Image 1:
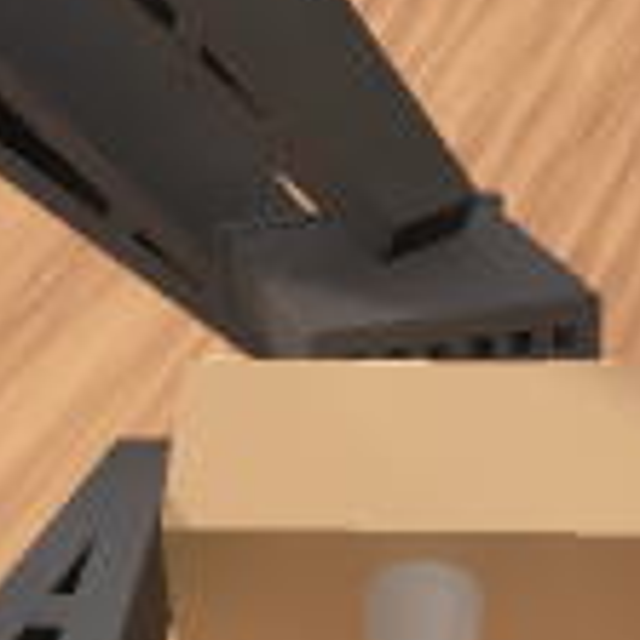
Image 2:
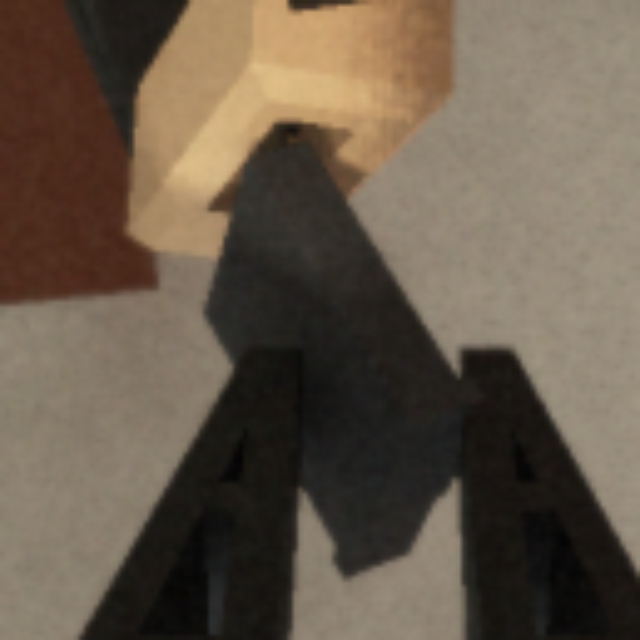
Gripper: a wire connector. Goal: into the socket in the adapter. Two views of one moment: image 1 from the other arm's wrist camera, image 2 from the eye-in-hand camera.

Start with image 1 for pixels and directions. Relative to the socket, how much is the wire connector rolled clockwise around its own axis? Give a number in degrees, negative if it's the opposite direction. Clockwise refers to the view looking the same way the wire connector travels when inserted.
-2
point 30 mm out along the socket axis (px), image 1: [444, 119]
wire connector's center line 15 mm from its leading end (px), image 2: [342, 378]
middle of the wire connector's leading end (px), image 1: [460, 351]
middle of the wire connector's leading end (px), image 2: [252, 229]
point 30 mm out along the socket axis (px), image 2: [257, 550]
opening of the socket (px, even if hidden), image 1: [431, 409]
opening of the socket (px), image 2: [276, 172]
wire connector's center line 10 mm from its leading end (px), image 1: [417, 306]

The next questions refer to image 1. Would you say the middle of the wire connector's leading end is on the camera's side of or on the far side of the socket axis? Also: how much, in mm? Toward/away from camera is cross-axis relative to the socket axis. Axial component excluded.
1 mm to the camera's side

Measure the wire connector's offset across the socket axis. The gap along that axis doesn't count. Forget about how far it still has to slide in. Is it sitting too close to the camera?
Yes
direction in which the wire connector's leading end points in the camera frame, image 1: [0.35, 0.29, -0.89]
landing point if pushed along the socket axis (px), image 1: [459, 398]

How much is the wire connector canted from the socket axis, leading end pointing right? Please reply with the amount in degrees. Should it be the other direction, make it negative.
18

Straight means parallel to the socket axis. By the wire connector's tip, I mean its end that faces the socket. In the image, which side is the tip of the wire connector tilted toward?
Right

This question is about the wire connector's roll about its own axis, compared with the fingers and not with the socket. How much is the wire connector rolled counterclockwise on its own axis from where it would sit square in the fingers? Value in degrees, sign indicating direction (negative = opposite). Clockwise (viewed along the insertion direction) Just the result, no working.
-14

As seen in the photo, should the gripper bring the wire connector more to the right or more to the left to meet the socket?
It should bring it more to the left.
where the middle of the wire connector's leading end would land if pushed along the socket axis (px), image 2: [255, 177]

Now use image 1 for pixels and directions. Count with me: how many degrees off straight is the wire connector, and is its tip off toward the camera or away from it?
27 degrees, toward the camera.

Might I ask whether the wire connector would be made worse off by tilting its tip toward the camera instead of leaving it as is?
Yes

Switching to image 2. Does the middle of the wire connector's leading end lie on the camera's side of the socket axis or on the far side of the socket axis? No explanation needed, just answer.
far side

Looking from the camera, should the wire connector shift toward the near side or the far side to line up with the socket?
Near side
